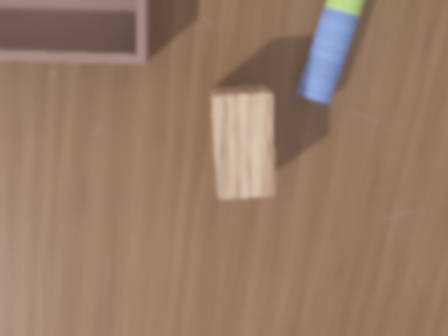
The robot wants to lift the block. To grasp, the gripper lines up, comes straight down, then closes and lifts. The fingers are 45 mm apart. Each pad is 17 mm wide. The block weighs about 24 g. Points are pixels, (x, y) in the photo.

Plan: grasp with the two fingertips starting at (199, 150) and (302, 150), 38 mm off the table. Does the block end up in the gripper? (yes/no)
no
